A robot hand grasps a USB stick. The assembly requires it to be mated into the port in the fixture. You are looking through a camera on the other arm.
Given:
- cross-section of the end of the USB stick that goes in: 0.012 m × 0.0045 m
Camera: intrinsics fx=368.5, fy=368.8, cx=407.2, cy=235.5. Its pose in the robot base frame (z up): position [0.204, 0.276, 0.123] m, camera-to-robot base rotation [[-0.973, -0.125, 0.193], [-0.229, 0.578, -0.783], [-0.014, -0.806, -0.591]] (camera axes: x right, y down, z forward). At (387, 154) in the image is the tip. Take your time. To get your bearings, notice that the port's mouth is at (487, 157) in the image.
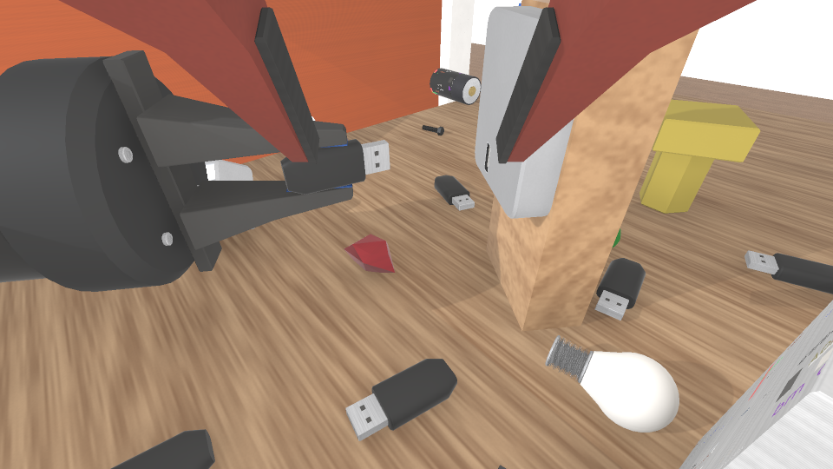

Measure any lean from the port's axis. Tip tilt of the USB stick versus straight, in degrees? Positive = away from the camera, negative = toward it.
+17°

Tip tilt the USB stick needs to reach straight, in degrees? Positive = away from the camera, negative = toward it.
-17°

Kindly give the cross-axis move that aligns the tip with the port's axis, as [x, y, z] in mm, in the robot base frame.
[-0.1, 0.3, -4.0]

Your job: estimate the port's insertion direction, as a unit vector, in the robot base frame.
[-0.94, -0.33, 0.00]

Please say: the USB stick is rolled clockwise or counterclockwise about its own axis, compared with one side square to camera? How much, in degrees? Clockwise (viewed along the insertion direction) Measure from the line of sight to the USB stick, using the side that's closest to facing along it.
25° clockwise

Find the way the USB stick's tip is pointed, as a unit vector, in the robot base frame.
[-0.79, -0.61, 0.01]

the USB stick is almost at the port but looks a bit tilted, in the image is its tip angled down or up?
its tip is angled up.

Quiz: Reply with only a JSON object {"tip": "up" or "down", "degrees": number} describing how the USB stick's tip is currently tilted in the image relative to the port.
{"tip": "up", "degrees": 8}
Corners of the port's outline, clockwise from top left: (487, 142), (490, 146), (487, 172), (484, 168)
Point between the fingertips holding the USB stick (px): (349, 163)
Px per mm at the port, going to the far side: 0.7
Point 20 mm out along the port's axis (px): (442, 160)
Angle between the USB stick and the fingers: 17°
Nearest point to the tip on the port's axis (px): (388, 163)
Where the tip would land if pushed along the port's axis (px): (488, 149)
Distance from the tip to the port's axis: 4.0 mm
